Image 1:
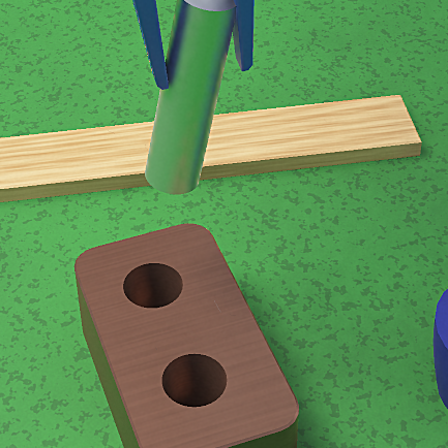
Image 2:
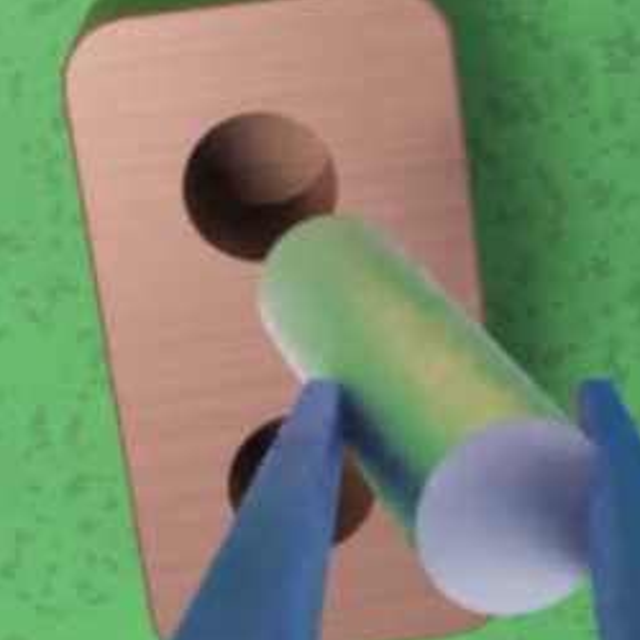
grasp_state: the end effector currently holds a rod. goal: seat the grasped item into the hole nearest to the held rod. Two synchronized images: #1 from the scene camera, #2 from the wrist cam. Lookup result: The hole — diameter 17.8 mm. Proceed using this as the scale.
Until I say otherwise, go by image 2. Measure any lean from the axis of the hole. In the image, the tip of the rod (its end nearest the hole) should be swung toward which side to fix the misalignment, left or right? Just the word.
right
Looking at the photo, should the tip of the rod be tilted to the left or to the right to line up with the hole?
To the right.
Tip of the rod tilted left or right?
Left
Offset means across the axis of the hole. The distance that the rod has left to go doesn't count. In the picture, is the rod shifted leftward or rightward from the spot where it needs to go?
It's shifted rightward.
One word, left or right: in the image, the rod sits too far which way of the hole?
right
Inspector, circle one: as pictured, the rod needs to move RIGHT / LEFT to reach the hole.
Left
